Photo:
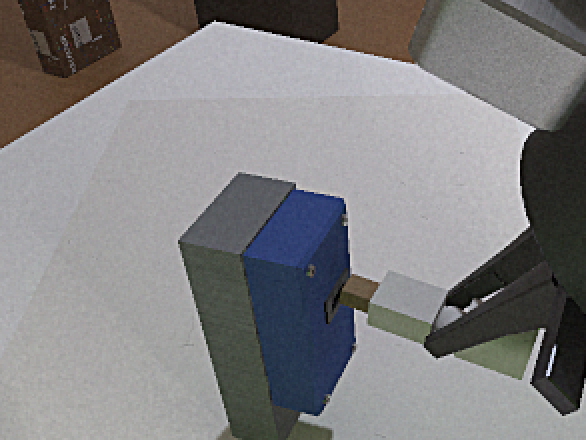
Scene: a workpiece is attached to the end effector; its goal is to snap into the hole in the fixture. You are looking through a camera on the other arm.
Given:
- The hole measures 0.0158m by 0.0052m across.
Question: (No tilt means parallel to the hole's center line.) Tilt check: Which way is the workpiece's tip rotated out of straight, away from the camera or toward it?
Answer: The tip is rotated 3° toward the camera.
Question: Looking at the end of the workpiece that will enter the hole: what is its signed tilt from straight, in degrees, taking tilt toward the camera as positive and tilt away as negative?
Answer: 3°
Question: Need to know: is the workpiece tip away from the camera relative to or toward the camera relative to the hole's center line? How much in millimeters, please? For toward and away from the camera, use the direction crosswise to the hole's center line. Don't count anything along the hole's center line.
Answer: Can't tell exactly from this view: somewhere between 5.0 mm toward and 5.0 mm away. A closer look or another angle would help.
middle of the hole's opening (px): (338, 296)
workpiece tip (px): (346, 286)
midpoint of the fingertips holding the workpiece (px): (440, 325)
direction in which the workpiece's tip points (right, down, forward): [-0.93, -0.33, 0.17]
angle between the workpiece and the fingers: 54°
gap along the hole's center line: 2.1 mm
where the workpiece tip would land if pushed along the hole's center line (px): (341, 285)
